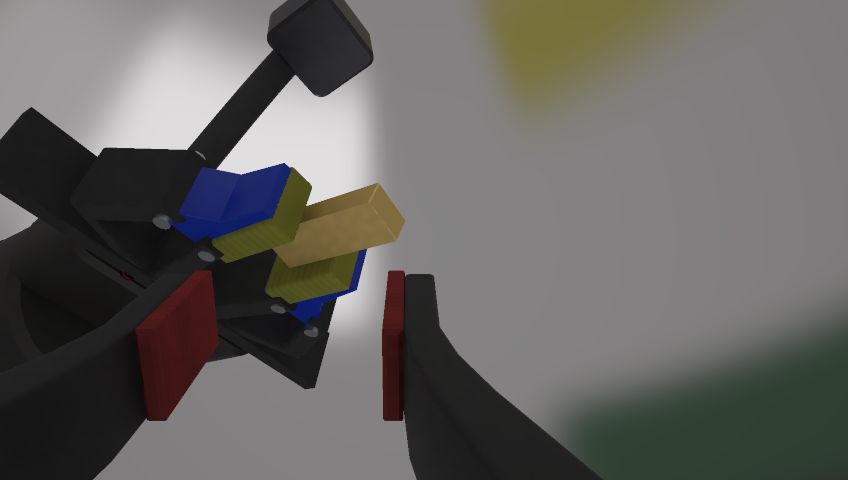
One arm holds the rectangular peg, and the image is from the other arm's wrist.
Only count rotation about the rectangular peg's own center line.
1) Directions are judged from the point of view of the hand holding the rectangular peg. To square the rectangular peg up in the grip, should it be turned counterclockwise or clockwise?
Clockwise
